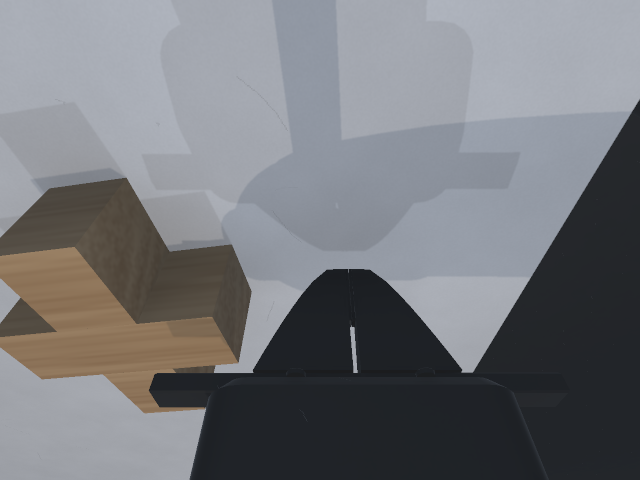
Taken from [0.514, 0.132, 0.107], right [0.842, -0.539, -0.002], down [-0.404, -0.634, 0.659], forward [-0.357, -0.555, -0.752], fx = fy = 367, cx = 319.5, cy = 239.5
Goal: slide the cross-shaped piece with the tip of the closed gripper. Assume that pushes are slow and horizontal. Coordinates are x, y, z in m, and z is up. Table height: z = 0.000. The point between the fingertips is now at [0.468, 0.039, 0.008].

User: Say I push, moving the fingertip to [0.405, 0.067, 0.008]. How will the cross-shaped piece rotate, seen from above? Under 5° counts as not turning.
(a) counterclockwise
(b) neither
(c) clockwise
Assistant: b

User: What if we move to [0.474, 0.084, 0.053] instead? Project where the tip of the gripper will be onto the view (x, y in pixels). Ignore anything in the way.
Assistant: [283, 291]

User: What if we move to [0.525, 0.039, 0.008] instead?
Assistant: [496, 208]
